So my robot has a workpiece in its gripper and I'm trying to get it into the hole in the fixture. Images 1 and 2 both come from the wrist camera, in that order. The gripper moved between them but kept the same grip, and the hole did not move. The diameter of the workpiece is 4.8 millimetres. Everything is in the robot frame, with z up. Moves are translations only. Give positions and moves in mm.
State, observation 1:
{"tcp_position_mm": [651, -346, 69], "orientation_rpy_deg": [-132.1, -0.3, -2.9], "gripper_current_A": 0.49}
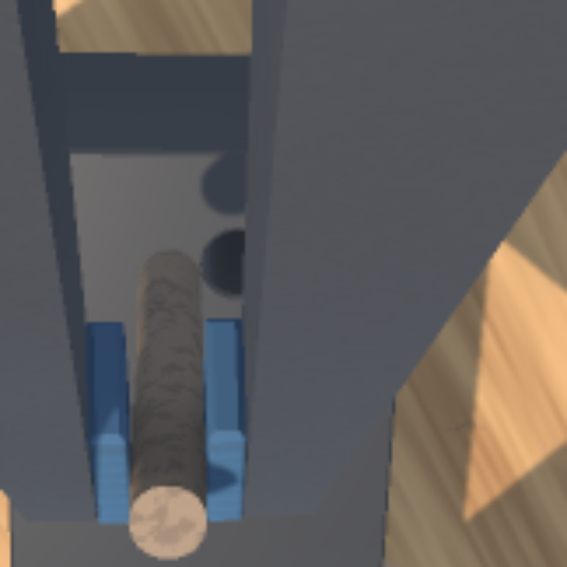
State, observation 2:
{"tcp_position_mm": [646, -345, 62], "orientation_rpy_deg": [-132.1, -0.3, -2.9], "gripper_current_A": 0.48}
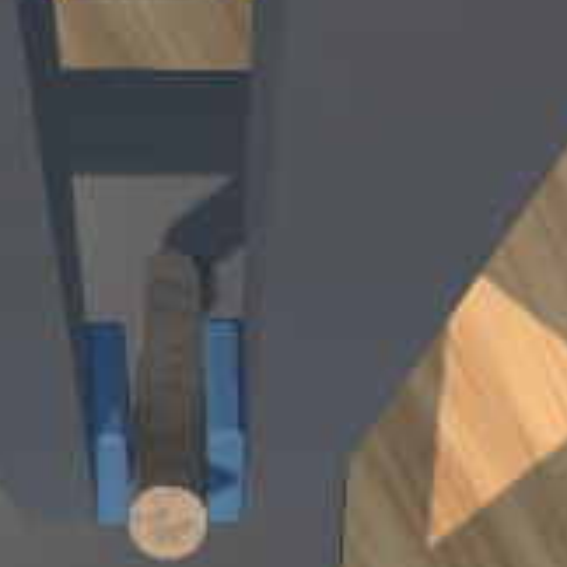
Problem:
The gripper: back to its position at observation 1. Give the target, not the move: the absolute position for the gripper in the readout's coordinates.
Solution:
[651, -346, 69]
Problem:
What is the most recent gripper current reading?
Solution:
0.48 A
